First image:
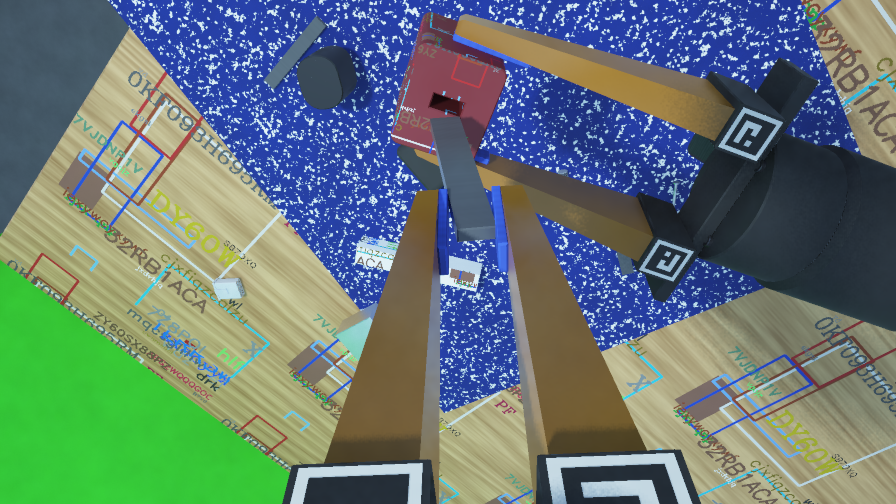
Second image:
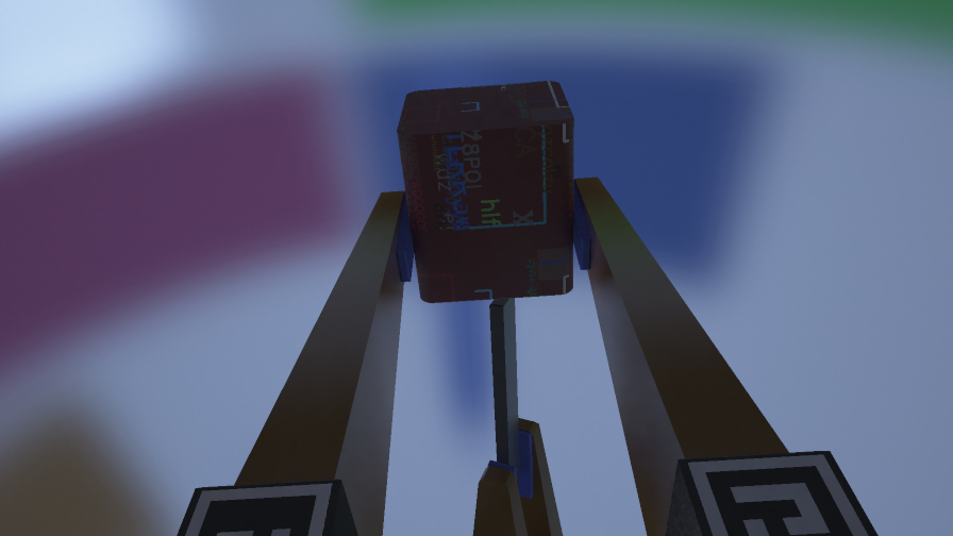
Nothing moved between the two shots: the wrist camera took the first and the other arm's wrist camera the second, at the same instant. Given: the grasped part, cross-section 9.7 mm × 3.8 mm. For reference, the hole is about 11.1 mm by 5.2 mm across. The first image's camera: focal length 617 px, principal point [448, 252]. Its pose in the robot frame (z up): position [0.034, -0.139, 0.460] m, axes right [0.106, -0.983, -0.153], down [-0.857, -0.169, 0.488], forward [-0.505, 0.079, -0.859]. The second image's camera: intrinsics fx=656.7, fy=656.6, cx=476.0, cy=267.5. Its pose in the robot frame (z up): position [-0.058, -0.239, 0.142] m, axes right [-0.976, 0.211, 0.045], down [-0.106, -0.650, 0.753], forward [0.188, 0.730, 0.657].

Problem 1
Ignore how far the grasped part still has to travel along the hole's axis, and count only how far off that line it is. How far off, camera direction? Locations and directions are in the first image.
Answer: 2.0 mm too far from the camera.

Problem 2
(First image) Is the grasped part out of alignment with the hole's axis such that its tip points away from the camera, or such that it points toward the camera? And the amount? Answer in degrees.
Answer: Toward, 1°

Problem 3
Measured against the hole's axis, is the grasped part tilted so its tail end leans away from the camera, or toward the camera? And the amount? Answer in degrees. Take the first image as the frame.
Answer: Away, 1°

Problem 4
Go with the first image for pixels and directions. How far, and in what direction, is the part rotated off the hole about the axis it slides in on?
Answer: 21 degrees counterclockwise

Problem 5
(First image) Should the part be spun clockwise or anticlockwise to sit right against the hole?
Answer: clockwise

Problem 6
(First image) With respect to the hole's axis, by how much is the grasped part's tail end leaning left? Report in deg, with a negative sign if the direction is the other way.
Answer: -7

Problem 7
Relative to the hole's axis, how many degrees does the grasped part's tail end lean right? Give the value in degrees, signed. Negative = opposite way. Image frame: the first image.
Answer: 7

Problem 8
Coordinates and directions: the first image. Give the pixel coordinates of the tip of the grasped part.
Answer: [444, 122]

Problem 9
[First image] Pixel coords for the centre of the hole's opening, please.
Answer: [447, 105]

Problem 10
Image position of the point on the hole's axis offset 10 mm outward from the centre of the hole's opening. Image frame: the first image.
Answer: [446, 116]

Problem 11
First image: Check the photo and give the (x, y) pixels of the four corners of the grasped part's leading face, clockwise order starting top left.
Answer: [429, 117], [459, 115], [459, 126], [430, 128]

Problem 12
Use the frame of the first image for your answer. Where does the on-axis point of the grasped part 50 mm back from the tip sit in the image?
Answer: [466, 198]

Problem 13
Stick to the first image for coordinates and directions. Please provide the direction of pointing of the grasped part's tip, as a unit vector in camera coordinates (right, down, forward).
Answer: [-0.12, -0.57, 0.81]

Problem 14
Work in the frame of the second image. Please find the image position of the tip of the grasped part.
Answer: [502, 296]

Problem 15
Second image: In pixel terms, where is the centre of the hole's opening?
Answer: [492, 265]

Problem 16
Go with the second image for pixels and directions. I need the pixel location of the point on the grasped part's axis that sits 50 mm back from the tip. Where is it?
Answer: [507, 446]

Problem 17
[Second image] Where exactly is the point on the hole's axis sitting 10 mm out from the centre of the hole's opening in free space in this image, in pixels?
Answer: [494, 297]

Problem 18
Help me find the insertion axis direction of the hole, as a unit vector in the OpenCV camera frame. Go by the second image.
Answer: [-0.07, -0.85, -0.52]

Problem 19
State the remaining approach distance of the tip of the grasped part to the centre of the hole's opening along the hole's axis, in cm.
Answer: 1.00 cm

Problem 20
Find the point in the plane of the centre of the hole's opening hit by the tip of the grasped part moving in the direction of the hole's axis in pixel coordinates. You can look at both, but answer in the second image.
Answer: [500, 265]

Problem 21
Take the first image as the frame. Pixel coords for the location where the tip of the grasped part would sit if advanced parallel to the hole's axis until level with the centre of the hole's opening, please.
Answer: [445, 111]
